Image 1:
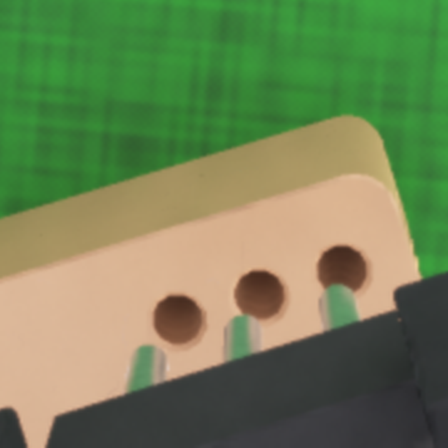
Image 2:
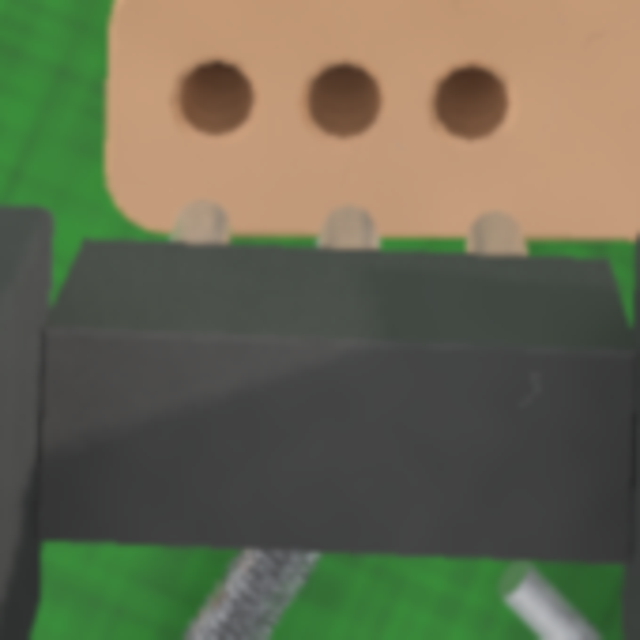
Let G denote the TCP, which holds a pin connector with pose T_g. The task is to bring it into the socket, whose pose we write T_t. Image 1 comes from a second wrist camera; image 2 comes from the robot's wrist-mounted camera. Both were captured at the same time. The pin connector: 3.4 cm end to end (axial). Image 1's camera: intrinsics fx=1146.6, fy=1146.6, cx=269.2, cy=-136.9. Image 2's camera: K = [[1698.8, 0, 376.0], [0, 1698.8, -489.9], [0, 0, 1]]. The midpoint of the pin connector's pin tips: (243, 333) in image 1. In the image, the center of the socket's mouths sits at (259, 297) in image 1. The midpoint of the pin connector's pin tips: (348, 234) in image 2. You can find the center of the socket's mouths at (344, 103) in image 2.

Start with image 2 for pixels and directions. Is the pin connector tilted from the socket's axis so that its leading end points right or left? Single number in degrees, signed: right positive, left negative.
2
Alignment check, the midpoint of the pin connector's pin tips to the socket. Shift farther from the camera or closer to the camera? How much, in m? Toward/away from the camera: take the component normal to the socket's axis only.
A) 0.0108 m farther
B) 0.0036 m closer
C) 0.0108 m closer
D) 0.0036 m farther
B
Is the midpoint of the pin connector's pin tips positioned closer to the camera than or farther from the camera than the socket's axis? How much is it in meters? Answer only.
farther, 0.0036 m
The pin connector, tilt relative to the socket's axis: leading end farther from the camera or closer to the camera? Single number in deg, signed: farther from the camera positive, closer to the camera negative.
3
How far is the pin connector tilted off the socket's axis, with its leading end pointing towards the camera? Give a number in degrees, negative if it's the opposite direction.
-3
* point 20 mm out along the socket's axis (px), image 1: (252, 361)
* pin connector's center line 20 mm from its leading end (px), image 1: (243, 421)
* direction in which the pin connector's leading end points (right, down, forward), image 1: [-0.03, -0.05, 1.00]
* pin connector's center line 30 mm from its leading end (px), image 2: (338, 413)
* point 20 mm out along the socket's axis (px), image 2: (350, 190)
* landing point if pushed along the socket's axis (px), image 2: (343, 141)
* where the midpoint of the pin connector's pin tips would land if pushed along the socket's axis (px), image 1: (251, 272)
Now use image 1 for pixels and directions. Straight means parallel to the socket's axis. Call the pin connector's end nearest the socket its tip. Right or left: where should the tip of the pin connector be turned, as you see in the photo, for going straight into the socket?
right
